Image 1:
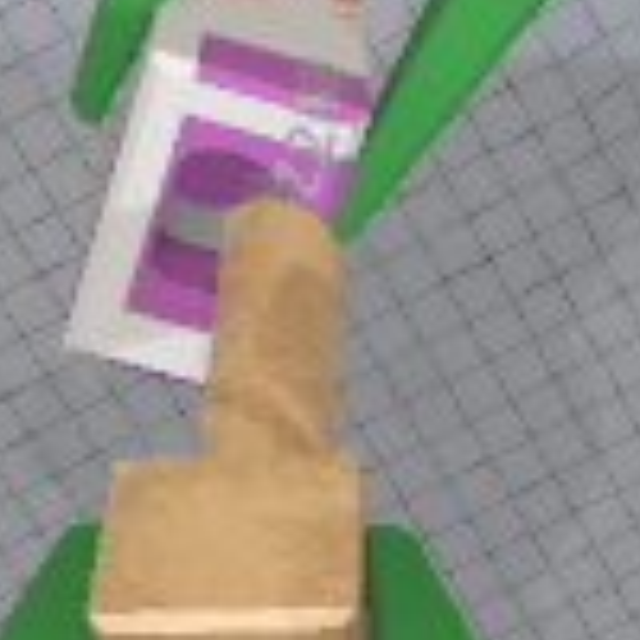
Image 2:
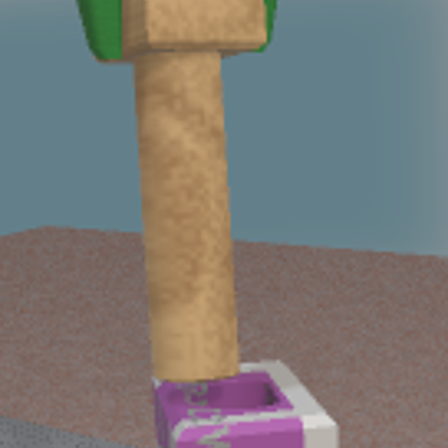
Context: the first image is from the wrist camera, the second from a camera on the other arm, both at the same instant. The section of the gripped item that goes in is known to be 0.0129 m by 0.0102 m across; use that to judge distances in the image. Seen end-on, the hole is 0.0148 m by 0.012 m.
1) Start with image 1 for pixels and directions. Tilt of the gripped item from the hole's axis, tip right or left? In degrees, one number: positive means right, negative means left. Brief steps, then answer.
Tip at (270, 258)
50 mm back along its center line: (243, 584)
If it were straight, that would be at (267, 530)
The difference has a component of 22.0 px left
At about 13.58 px/mm, that's 22.0 / 13.58 = 1.6 mm
Its rear end leans asin(1.6 / 50) = 2° that way, so its tip points right
So: 2

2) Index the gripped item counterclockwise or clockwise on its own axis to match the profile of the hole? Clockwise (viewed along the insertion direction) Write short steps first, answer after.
Across its tip, its midline runs from (216, 260) to (324, 256)
Matched to the hole, that would run from (218, 243) to (322, 273)
So it's rolled about 21° counterclockwise
So: clockwise

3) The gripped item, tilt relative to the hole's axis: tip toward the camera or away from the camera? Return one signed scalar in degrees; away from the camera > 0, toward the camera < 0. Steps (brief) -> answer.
If it were straight, the gripped item would be seen about 24° from end-on
It's seen about 29° from end-on
Its rear end leans 29 - 24 = 5° away from the camera, so its tip points toward the camera
So: -5

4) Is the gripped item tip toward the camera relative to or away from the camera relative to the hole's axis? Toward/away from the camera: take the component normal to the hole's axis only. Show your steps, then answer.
Image 1: tip at (270, 258), hole at (211, 223)
Image 2: tip at (198, 375), hole at (241, 393)
Let g be the gap along the axis, d the offset away from image 1's camera, and s the offset to the right in image 1
s ≈ 5.6 mm
In image 1 it looks 2.8 mm out along the axis: 0.39 g + 0.92 d - 0.03 s = 2.8
In image 2 it looks 3.0 mm out along the axis: 0.96 g + 0.26 d - 0.11 s = 3.0
Solving: g = 3.3 mm, d = 1.8 mm
So: away

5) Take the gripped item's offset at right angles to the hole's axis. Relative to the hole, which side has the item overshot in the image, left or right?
Right

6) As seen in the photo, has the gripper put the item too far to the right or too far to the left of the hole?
It has put it too far to the right.

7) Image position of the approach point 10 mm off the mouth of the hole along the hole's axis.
(208, 266)

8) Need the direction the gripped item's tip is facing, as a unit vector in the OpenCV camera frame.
[0.05, -0.40, 0.92]

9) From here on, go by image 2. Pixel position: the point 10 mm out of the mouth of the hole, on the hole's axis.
(238, 326)

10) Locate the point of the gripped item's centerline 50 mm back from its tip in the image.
(176, 24)

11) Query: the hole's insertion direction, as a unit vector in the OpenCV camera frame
[0.05, 0.99, 0.16]

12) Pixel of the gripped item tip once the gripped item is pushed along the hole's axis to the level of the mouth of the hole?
(200, 396)

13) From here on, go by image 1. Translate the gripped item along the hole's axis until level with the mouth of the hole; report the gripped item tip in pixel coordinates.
(270, 244)
